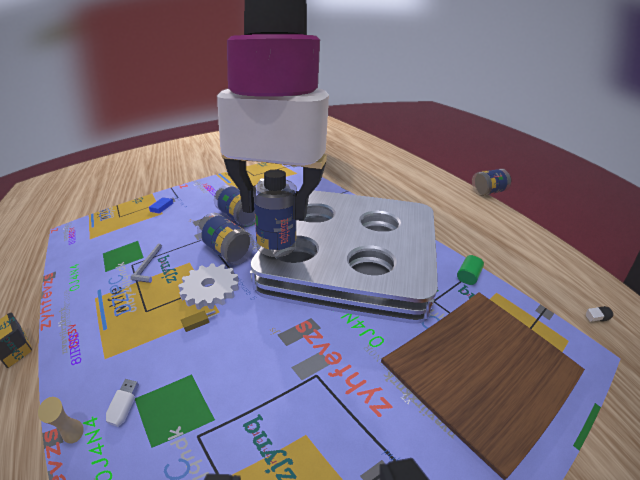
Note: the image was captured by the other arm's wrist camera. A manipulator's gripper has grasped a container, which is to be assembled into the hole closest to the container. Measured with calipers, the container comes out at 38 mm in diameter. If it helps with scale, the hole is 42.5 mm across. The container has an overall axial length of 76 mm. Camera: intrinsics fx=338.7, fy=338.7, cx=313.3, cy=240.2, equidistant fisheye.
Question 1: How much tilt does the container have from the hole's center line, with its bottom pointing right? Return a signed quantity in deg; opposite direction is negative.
-3

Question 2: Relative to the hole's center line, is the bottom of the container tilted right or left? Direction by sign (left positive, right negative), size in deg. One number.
3

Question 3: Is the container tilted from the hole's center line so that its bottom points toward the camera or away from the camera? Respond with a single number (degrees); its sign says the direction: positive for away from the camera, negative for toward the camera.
1

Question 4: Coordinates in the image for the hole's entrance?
[295, 248]

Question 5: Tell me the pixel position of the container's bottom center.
[276, 246]

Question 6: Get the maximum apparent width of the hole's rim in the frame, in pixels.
44 px

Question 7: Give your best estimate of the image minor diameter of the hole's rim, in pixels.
25 px

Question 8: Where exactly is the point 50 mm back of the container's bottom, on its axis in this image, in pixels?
[275, 200]

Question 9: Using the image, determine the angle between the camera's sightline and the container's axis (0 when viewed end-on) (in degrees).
55°

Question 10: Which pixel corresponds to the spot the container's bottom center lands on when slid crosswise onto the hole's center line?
[294, 246]

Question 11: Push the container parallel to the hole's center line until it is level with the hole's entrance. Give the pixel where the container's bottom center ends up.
[276, 248]

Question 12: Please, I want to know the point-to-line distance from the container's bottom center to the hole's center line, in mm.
18 mm
